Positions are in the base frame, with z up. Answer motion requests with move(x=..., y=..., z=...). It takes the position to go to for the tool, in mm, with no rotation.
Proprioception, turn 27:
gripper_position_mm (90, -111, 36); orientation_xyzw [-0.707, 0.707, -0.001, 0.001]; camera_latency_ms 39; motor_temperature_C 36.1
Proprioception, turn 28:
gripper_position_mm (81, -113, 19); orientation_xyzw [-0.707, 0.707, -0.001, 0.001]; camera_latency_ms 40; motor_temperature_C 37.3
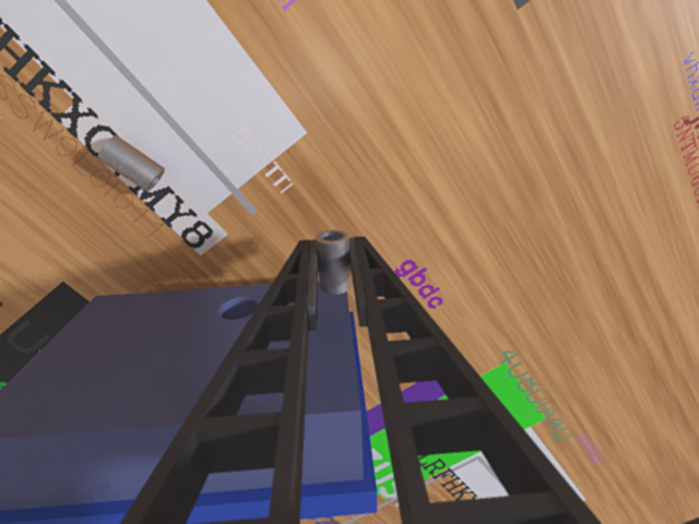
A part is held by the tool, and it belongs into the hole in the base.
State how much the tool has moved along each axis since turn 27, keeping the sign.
(-9, -2, -17)
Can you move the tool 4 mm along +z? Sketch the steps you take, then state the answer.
Now at (81, -113, 19)
Move by (0, 0, 4)
x: 81 + 0 = 81
y: -113 + 0 = -113
z: 19 + 4 = 23
=> move(x=81, y=-113, z=23)
